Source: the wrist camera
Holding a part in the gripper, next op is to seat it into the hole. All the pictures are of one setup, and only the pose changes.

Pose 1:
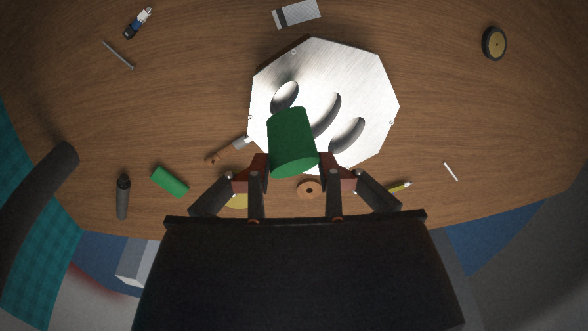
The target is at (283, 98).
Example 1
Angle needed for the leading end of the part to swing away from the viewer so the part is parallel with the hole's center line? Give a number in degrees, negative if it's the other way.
10
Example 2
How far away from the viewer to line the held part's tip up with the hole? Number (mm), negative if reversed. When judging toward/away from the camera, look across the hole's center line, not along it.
-4
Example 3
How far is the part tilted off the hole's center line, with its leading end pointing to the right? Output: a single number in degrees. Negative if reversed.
-4
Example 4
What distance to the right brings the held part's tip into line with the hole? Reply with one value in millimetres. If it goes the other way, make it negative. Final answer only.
-1
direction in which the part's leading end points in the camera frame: [-0.13, -0.75, 0.64]

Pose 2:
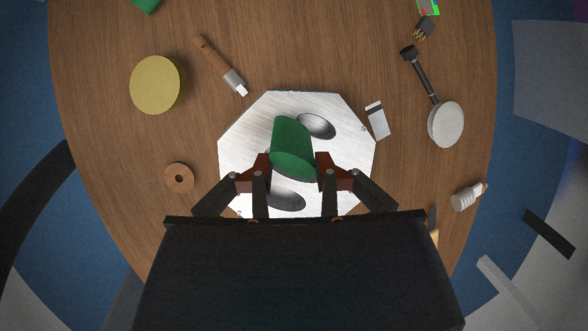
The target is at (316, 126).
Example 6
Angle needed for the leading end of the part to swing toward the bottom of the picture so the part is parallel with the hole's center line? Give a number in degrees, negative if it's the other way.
13
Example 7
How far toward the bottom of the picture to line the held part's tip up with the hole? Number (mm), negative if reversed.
1
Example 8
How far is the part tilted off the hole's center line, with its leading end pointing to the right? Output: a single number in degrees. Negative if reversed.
6
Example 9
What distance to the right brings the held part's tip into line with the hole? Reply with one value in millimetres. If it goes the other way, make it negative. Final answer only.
21
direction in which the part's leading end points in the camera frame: [-0.02, -0.59, 0.81]

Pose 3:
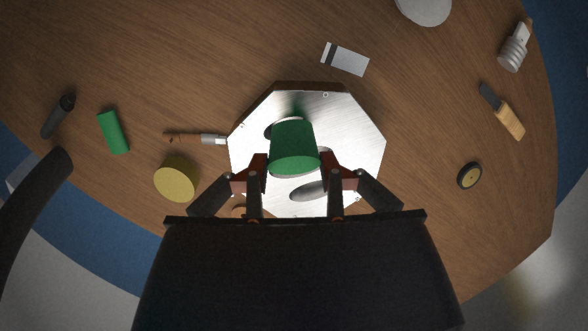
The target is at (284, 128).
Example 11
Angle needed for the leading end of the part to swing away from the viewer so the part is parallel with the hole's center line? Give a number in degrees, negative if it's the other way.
0
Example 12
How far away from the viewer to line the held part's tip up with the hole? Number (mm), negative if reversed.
2
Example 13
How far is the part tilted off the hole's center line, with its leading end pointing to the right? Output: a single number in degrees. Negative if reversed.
-1
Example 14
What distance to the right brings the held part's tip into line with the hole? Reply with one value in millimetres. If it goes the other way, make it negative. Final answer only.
-6
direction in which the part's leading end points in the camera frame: [-0.03, -0.58, 0.81]

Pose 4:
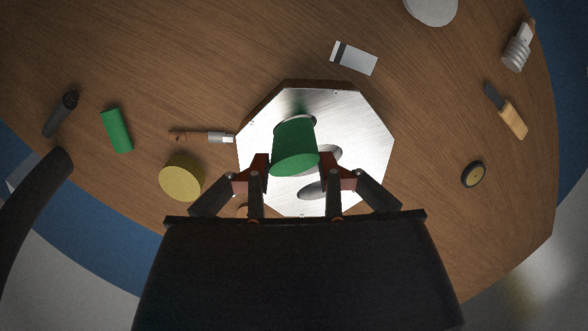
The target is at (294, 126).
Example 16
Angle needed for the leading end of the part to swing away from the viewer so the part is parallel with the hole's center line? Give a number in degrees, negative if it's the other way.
0
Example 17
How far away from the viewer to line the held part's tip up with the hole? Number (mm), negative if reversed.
0
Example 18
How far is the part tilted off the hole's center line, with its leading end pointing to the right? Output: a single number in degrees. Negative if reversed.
0
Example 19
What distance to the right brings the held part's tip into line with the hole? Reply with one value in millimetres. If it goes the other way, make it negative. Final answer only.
1
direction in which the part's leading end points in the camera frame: [-0.02, -0.59, 0.81]

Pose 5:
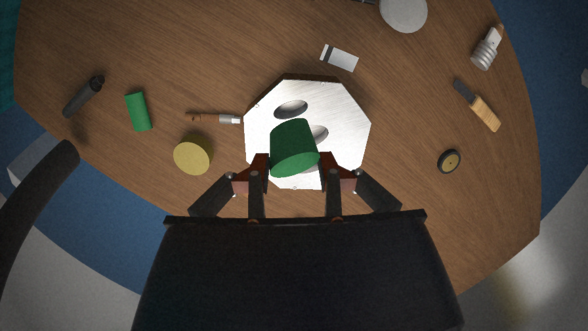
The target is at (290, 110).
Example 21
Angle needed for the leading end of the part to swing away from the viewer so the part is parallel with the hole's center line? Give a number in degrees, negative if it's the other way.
-1
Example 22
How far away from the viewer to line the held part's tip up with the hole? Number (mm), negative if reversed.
6
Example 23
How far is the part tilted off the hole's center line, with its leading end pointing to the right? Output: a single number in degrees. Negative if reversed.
-4
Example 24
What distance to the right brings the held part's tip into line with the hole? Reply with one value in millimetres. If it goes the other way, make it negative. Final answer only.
2
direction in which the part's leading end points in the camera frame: [-0.09, -0.56, 0.82]

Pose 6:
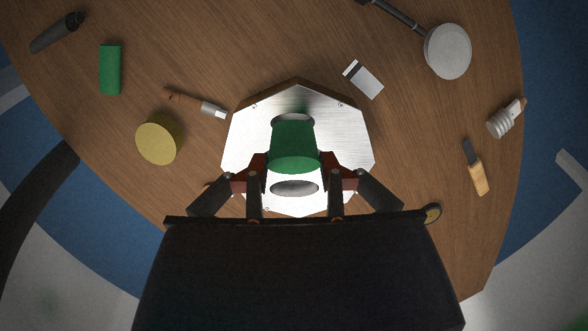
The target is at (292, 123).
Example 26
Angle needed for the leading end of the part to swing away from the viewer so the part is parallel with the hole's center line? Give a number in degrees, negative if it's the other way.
0
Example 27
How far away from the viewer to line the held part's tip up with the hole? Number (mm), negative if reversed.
0
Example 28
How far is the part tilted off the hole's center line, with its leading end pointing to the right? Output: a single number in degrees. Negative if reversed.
0
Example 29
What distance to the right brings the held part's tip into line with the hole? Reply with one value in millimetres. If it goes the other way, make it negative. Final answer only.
0
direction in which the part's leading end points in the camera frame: [-0.02, -0.59, 0.81]

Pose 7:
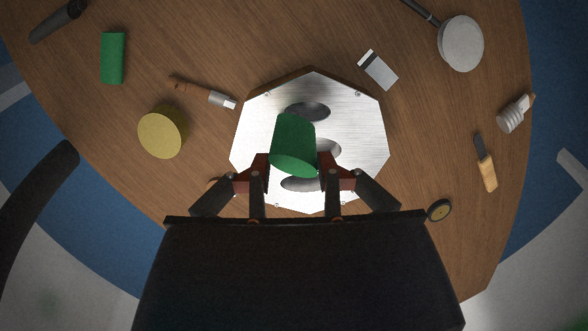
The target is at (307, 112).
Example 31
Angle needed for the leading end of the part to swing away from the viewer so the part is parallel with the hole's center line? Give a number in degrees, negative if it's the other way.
4
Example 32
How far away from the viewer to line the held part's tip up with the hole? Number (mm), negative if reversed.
-7
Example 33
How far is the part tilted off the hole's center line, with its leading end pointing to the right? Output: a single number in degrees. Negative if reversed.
4
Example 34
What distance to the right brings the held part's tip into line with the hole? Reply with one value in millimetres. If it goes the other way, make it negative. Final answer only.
10
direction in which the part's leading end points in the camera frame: [0.04, -0.65, 0.76]

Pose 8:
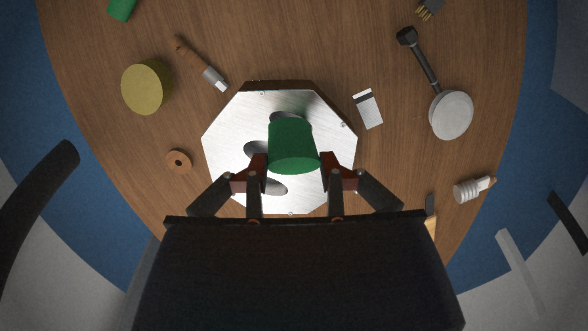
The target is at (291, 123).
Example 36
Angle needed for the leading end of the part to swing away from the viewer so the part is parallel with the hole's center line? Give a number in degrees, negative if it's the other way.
1
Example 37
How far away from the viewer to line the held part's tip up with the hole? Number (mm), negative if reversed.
1
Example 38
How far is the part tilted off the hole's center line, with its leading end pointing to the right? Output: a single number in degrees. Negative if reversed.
-6
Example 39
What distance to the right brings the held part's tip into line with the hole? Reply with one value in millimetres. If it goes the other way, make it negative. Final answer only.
2
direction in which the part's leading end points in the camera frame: [-0.08, -0.62, 0.78]
